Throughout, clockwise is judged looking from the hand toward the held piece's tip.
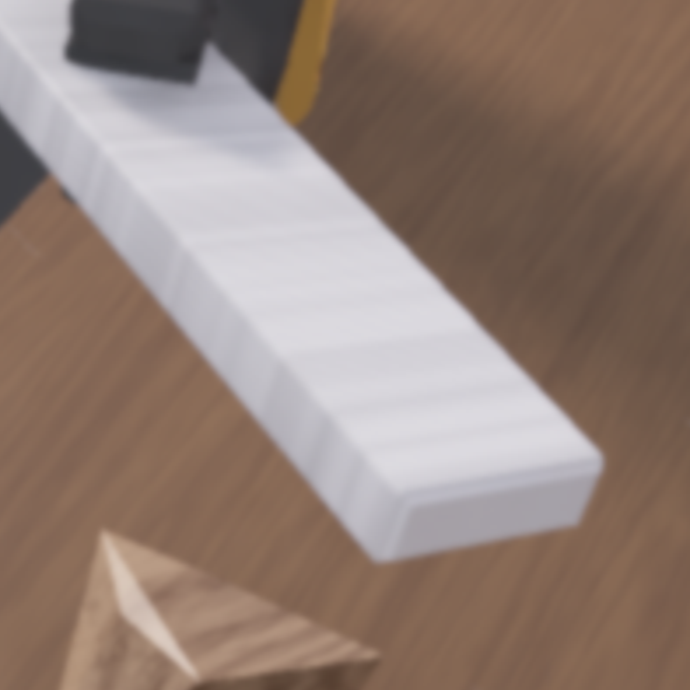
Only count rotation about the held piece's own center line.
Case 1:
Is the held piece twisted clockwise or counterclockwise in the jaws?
counterclockwise
